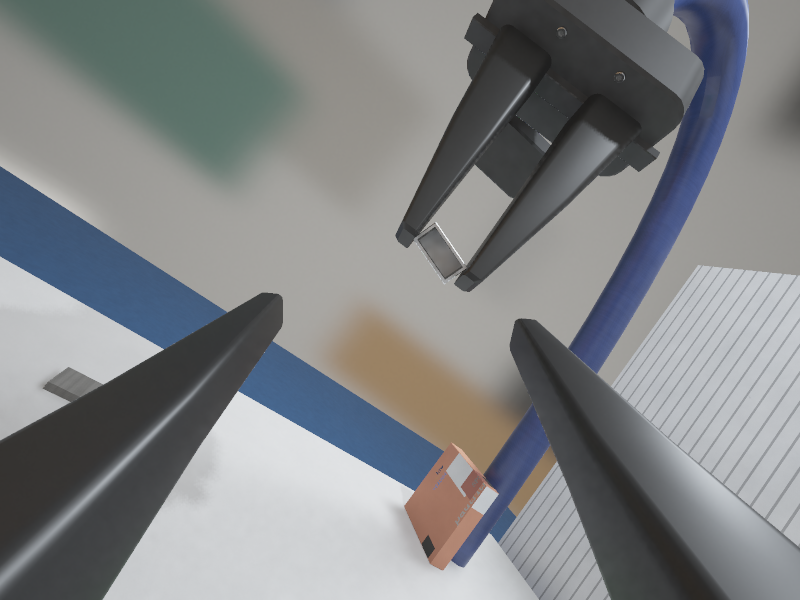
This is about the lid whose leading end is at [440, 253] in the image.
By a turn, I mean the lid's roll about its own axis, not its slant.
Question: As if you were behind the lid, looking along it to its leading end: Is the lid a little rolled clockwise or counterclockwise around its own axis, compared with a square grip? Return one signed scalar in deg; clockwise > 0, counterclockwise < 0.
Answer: -18
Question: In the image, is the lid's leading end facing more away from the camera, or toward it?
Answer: toward
